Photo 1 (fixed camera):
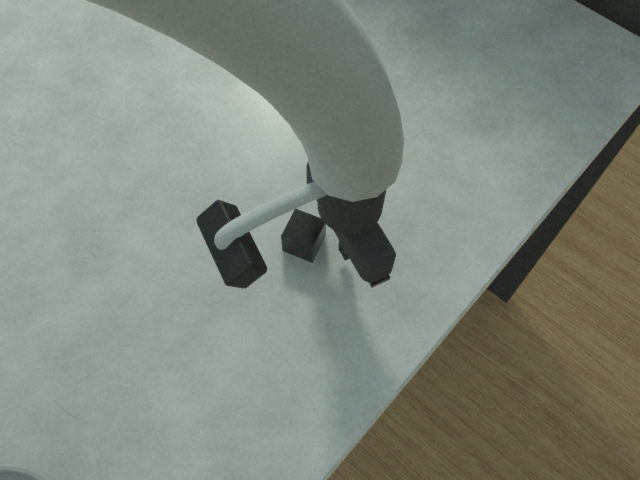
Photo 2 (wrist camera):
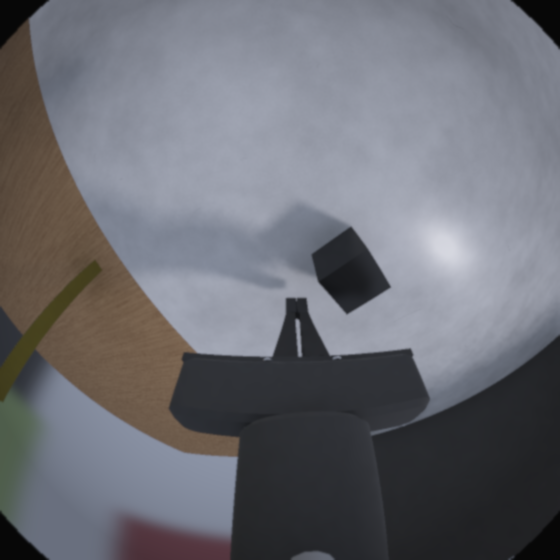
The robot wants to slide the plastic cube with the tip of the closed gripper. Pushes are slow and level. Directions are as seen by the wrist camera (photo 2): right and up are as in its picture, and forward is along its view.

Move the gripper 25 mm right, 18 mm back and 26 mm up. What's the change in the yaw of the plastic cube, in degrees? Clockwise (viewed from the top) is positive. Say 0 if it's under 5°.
22

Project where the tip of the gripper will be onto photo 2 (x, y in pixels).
(336, 263)
